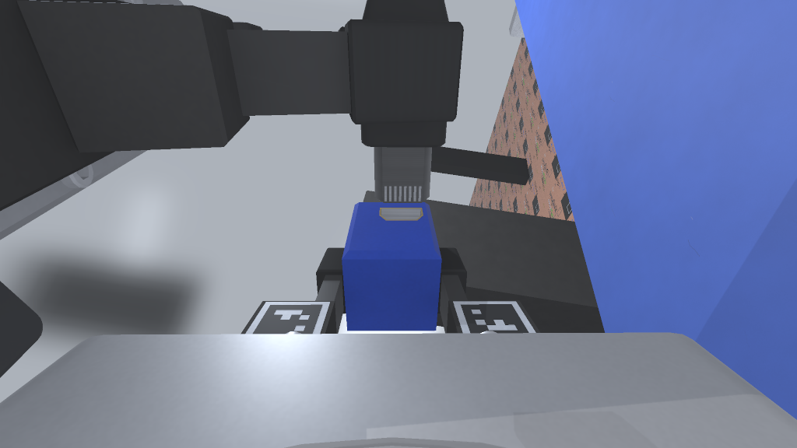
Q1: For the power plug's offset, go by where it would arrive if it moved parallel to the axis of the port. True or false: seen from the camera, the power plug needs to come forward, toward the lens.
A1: False
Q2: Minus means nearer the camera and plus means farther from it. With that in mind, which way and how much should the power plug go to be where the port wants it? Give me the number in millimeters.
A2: +27 mm
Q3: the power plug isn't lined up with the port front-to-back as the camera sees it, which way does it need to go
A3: back, away from the camera
